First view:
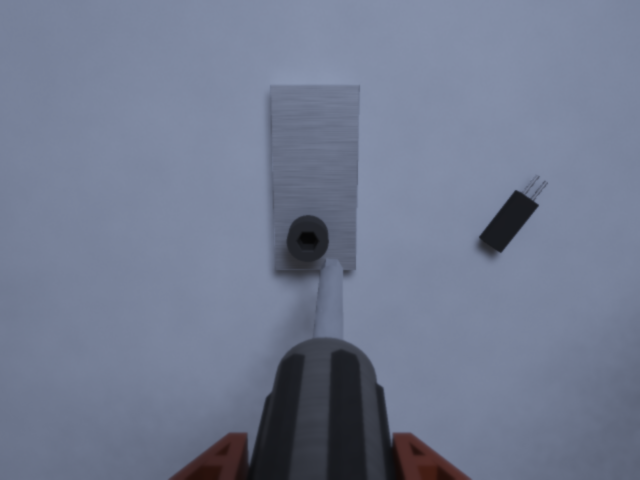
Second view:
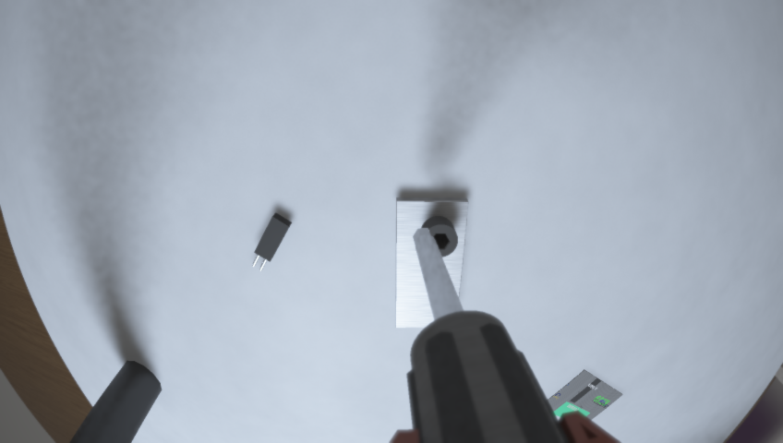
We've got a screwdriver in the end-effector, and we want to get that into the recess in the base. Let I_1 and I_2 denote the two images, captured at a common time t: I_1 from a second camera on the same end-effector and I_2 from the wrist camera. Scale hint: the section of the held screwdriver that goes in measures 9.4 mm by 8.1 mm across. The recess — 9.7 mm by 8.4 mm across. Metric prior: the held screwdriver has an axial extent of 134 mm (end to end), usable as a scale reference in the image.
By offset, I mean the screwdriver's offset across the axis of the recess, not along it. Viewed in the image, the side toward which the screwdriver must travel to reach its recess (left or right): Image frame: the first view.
Left
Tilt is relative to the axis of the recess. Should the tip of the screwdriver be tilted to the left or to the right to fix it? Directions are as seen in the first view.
The tip should be tilted to the left.
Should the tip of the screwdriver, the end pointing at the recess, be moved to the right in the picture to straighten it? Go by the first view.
No
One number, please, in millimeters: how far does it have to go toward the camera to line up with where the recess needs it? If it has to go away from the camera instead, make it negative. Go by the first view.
+8.0 mm
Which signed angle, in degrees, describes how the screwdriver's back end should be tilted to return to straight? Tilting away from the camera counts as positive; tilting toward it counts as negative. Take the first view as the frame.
-2°
